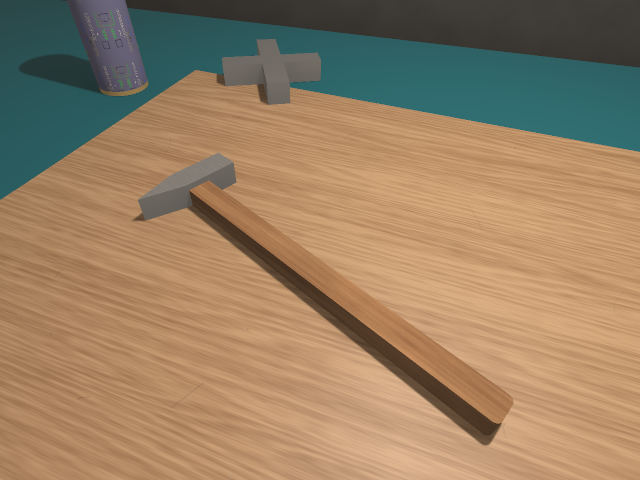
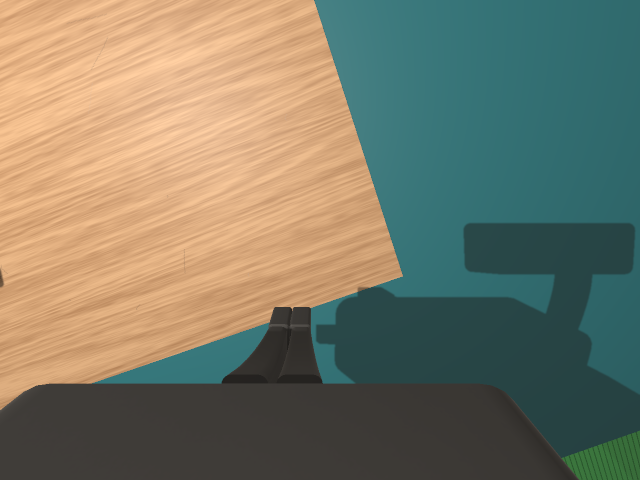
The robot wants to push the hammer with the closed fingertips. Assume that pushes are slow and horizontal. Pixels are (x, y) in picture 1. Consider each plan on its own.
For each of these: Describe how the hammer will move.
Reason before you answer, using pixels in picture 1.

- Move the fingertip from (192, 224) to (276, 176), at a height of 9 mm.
Center of mass: (213, 197)
Looking along the push, its line passes 13 mm right of the center of mass.
Pushing on the right turns it counterclockwise.
Answer: It slides, and turns counterclockwise by about 60° (seen from above).

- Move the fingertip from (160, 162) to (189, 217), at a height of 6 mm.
Center of mass: (213, 197)
Looking along the push, its line passes 22 mm right of the center of mass.
Pushing on the right turns it counterclockwise.
Answer: It slides, and turns counterclockwise by about 15° (seen from above).

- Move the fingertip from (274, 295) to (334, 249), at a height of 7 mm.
Center of mass: (213, 197)
Looking along the push, its line passes 103 mm right of the center of mass.
Pushing on the right turns it counterclockwise.
Answer: It slides, and turns counterclockwise by about 20° (seen from above).

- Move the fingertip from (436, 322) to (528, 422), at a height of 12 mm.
Center of mass: (213, 197)
Looking along the push, its line passes 73 mm left of the center of mass.
The fingertip meets that side 74° from head-on, so it slides along it, and the force ends up near the center of mass.
Answer: It slides along with almost no turn.

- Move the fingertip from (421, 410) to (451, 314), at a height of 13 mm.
Center of mass: (213, 197)
Looking along the push, its line passes 191 mm right of the center of mass.
Pushing on the right turns it counterclockwise.
Answer: It slides, and turns counterclockwise by about 15° (seen from above).

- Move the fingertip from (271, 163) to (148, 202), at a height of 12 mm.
Center of mass: (213, 197)
Looking along the push, its line passes 16 mm right of the center of mass.
Pushing on the right turns it counterclockwise.
Answer: It slides, and turns counterclockwise by about 15° (seen from above).
